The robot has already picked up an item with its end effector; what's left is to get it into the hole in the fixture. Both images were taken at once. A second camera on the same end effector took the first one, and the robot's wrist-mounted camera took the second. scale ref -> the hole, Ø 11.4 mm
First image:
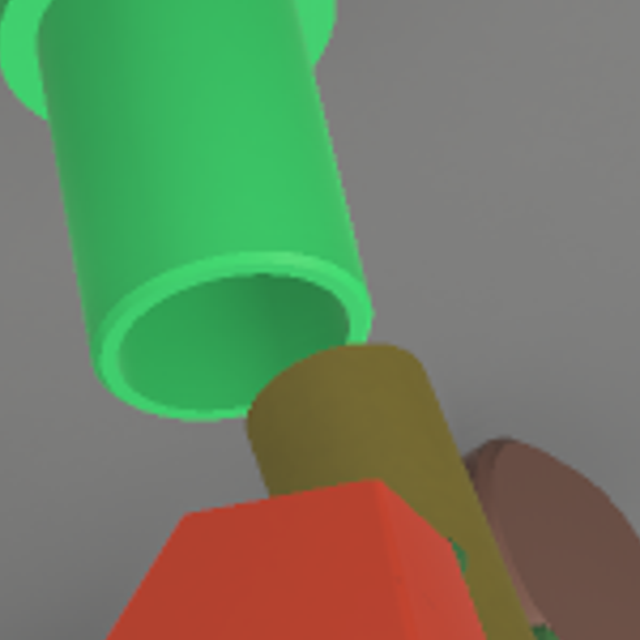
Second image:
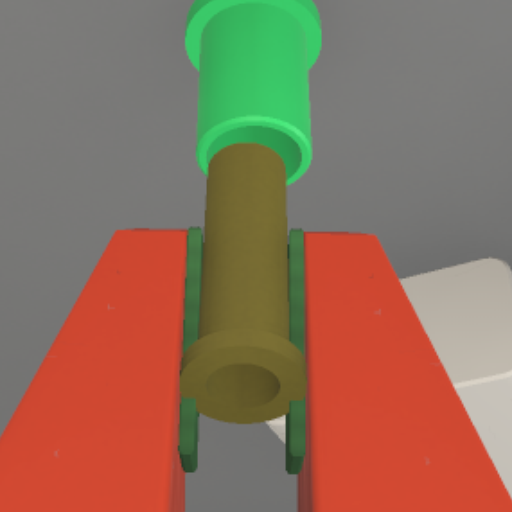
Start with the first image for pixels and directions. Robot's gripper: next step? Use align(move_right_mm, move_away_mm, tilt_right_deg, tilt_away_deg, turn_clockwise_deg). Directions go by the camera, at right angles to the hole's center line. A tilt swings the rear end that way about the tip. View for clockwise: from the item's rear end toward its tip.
align(-4.1, 2.6, -6, 3, 0)
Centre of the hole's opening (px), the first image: [234, 344]
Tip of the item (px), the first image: [336, 404]
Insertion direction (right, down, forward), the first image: [-0.20, -0.83, 0.51]
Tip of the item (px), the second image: [246, 171]
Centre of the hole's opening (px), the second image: [254, 158]
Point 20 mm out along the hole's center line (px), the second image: [254, 298]
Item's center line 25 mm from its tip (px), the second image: [243, 348]
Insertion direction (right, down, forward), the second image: [0.01, -0.76, 0.65]
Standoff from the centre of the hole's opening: 6.2 mm
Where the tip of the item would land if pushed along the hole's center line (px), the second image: [246, 131]
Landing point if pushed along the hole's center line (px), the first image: [311, 297]
